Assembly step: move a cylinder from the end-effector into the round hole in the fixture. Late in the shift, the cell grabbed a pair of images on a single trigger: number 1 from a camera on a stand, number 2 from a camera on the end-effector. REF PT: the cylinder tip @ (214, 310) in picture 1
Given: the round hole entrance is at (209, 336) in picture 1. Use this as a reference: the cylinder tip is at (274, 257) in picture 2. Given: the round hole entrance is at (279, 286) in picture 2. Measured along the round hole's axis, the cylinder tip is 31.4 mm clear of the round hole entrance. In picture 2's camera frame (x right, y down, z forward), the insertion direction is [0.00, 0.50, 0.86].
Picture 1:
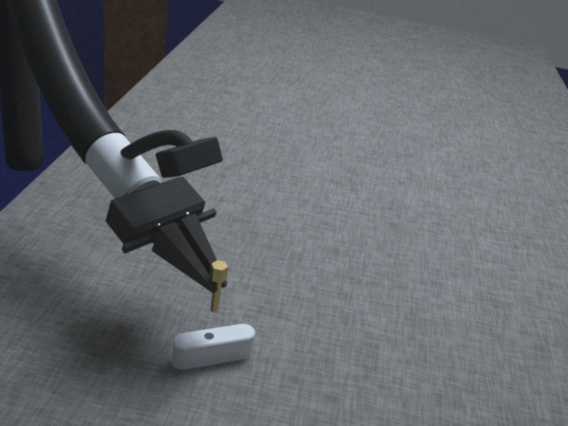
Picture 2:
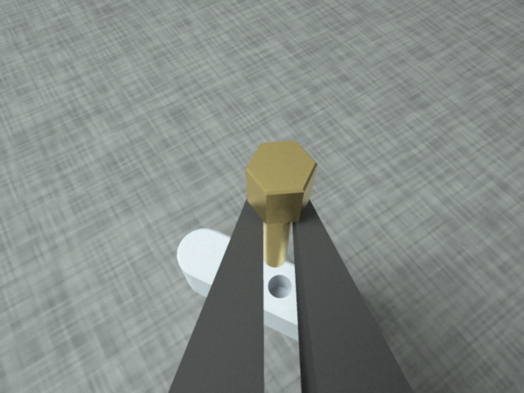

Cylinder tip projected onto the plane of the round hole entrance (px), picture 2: (272, 285)
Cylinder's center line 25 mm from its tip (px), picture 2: (277, 224)
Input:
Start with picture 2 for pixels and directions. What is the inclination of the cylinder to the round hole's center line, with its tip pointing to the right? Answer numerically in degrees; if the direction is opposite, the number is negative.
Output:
0
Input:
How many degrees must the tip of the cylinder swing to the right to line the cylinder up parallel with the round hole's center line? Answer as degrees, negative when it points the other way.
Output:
0
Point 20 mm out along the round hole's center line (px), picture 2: (282, 269)
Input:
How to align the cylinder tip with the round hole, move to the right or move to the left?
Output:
Right
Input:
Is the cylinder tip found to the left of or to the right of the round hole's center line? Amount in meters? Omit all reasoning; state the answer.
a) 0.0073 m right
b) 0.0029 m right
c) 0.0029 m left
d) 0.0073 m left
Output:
c
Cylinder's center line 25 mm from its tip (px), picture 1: (216, 290)
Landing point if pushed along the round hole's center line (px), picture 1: (211, 334)
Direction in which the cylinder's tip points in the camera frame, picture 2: [0.00, 0.50, 0.86]
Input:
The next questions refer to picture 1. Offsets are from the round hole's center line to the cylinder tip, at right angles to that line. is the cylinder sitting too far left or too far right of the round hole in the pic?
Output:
too far right
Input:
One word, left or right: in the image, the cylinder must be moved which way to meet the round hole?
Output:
left
